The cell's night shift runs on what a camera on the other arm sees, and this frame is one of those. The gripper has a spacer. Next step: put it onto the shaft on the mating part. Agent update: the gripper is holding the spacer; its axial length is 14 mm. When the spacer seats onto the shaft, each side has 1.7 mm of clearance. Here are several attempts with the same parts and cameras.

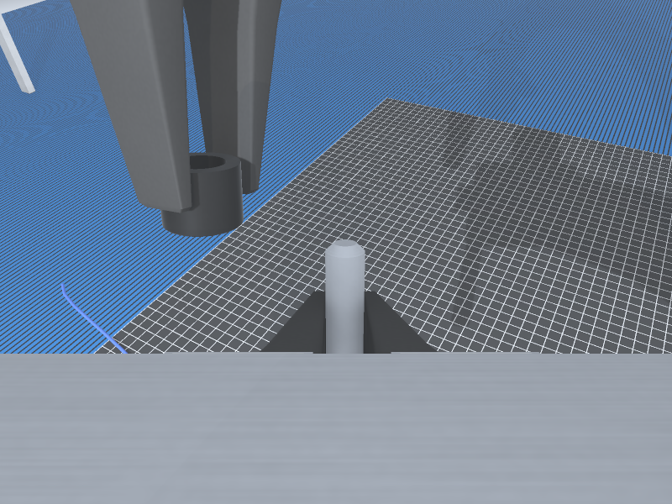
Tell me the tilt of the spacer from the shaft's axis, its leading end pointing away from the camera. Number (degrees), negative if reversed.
6
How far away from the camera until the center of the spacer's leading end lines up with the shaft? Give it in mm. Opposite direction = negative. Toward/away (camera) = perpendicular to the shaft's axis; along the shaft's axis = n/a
-16
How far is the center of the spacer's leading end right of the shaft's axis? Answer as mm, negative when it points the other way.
-29
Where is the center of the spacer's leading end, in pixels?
(203, 222)
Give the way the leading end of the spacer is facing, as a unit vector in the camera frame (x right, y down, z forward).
[-0.03, 0.91, 0.41]

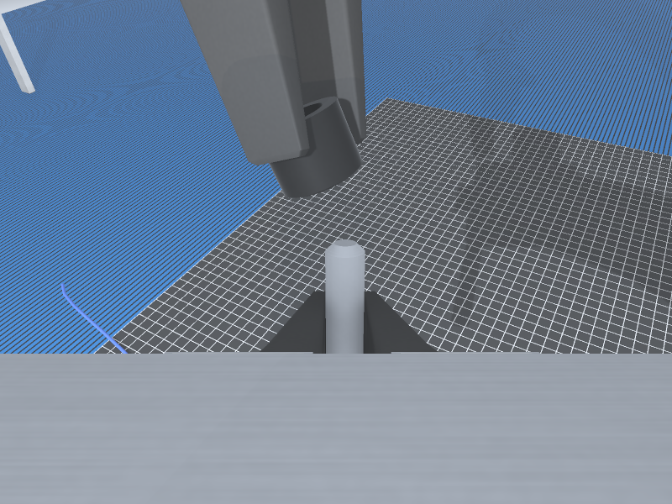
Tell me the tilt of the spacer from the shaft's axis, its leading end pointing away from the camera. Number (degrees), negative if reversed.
7
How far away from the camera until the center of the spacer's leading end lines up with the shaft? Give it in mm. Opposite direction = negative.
-7
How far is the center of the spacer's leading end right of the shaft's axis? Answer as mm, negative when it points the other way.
-4
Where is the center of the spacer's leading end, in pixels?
(323, 177)
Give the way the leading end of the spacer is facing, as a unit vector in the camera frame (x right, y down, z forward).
[0.38, 0.83, 0.41]

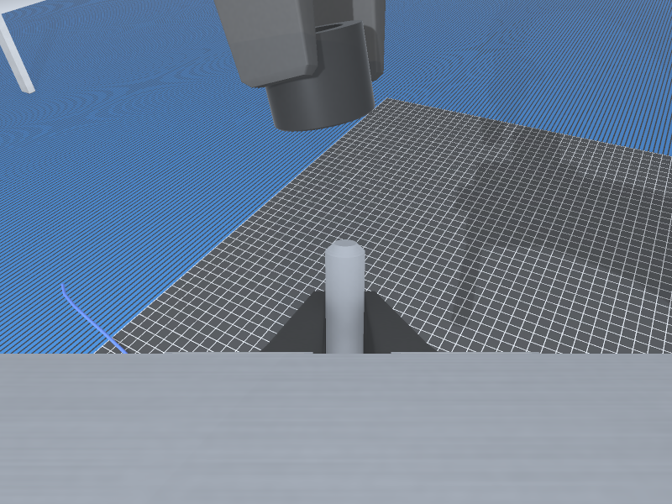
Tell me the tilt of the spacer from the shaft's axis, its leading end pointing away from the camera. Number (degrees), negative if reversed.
9
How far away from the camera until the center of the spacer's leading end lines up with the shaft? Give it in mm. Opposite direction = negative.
7
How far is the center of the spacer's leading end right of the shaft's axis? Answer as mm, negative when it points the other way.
-4
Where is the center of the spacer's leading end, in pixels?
(324, 116)
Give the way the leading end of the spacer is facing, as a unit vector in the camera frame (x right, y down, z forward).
[0.18, 0.87, 0.45]
